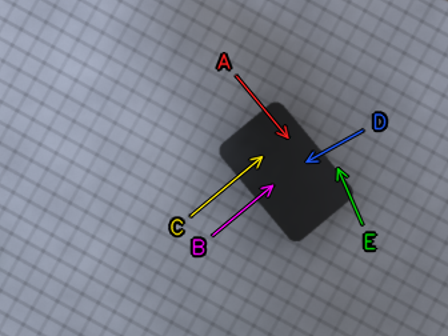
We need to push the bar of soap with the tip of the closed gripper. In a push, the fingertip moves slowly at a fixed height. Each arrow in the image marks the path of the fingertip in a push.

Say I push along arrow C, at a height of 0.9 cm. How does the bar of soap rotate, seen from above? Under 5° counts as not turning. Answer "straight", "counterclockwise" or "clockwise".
clockwise
